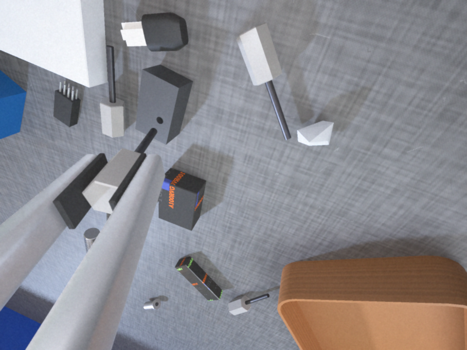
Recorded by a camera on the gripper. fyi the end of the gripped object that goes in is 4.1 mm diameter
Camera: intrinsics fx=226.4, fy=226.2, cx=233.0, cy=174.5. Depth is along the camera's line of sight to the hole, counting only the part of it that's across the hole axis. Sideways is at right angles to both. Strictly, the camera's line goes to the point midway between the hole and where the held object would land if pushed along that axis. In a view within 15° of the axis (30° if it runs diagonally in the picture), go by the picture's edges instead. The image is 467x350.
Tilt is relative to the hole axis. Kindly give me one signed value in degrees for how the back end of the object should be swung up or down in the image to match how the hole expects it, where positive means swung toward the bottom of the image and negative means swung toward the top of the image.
-10°
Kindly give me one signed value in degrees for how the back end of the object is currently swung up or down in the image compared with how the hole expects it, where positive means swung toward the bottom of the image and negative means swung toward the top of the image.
+10°
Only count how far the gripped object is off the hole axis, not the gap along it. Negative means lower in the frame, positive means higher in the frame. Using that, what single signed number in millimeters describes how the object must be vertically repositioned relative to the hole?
+3.3 mm
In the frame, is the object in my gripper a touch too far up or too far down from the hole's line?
down
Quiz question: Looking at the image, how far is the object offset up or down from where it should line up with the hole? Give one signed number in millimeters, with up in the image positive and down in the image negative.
-3.3 mm
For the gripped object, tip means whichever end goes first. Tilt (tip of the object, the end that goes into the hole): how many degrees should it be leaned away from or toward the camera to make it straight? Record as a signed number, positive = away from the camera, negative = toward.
-14°
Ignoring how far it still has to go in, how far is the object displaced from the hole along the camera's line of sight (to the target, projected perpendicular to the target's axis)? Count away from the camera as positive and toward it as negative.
-2.6 mm
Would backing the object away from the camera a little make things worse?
No
